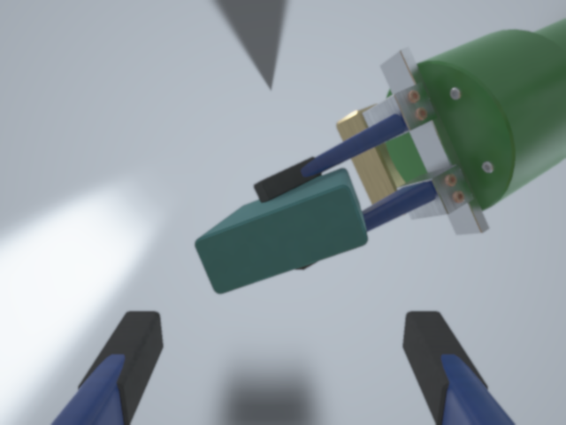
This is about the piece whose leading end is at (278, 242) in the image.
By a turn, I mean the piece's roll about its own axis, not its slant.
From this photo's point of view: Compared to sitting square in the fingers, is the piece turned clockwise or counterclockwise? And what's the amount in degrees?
4 degrees clockwise
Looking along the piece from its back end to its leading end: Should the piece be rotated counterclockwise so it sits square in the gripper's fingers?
no
